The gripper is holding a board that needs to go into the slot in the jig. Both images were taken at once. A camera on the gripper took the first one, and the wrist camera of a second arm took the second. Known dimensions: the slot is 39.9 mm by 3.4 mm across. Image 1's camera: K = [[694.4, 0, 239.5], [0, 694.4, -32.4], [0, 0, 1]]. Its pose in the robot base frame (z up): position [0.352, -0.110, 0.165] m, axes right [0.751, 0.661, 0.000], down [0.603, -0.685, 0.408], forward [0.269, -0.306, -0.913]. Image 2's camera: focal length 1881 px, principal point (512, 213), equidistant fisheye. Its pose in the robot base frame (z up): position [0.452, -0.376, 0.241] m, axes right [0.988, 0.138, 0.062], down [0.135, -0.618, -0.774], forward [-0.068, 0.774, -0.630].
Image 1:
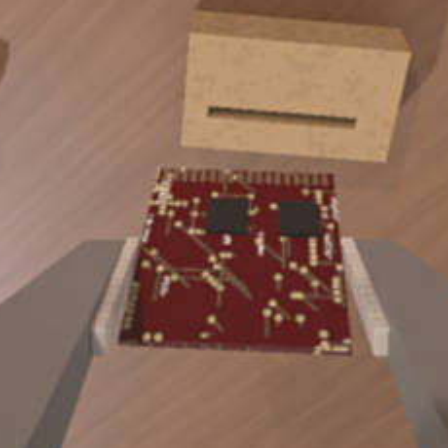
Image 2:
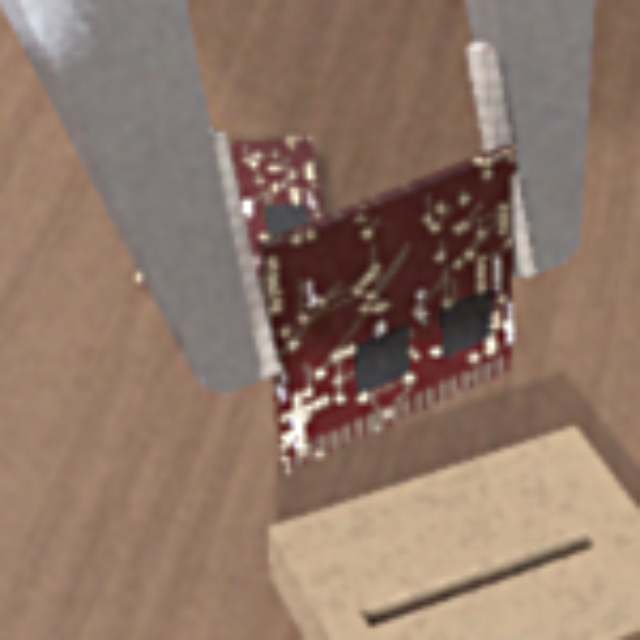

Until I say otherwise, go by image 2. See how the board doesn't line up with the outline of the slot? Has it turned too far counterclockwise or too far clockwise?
counterclockwise

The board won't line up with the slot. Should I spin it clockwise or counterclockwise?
Spin it 6° clockwise.

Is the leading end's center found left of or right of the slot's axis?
left

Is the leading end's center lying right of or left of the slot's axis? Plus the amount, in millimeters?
13.8 mm left

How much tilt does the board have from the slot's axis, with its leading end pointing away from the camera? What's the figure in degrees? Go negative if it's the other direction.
+1

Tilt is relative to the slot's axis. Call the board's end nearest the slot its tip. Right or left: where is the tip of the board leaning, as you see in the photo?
right

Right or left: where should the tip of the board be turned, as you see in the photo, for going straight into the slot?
left

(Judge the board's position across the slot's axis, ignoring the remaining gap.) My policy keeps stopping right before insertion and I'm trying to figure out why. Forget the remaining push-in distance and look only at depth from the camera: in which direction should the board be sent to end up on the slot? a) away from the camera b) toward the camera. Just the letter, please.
b

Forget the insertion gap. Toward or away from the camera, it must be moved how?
Toward the camera
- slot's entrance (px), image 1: (282, 117)
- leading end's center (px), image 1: (245, 173)
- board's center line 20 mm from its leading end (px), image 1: (240, 243)
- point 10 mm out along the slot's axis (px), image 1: (285, 141)
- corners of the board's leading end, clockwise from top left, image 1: (158, 167), (333, 173), (332, 178), (158, 173)
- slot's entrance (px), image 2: (481, 577)
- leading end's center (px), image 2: (398, 417)
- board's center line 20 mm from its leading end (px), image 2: (394, 317)
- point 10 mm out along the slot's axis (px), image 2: (484, 536)
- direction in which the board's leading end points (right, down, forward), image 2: [-0.02, 0.76, 0.65]
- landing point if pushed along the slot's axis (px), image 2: (393, 562)
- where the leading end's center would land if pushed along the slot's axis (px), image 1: (244, 87)

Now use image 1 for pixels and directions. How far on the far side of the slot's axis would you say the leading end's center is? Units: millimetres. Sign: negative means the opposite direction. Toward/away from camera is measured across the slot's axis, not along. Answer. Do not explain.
-10.1

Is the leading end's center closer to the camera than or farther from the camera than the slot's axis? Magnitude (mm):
10.1 mm closer
